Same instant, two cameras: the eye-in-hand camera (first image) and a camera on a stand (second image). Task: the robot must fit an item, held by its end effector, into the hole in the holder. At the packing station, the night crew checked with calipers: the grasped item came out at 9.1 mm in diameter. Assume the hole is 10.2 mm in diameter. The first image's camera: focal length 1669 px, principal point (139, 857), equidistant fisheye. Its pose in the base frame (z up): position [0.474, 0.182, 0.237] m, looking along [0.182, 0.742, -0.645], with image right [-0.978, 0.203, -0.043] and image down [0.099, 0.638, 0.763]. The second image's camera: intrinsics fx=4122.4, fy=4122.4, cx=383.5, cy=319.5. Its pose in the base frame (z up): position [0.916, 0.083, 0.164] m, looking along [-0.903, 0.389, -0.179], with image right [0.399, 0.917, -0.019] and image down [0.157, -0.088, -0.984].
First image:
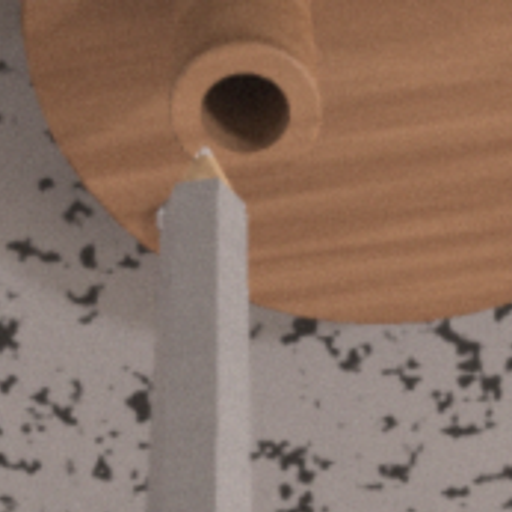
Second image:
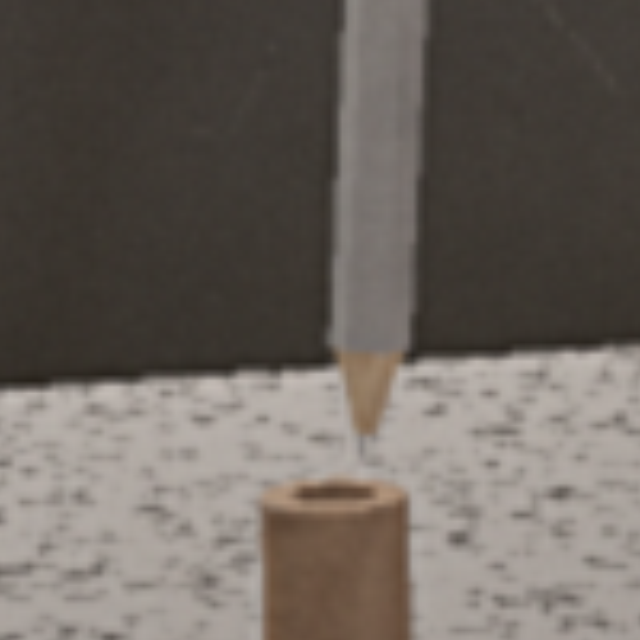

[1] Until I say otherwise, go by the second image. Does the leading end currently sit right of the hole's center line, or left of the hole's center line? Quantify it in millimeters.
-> 4 mm right
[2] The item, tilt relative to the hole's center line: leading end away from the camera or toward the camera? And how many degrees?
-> 1 deg toward
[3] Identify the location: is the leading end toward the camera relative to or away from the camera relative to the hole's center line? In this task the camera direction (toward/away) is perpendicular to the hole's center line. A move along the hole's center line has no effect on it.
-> toward
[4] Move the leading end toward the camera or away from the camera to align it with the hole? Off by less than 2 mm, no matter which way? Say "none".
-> away
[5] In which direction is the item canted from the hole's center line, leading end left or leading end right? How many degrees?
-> 4 deg left
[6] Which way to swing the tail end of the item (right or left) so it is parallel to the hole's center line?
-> left
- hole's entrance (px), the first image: (245, 113)
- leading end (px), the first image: (204, 150)
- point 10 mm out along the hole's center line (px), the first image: (245, 150)
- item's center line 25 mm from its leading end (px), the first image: (202, 271)
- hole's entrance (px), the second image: (334, 493)
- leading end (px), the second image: (364, 461)
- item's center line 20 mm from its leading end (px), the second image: (372, 289)
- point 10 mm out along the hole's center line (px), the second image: (332, 409)
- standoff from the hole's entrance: 5 mm
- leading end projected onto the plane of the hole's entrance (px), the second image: (365, 500)
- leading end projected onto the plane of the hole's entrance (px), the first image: (205, 133)
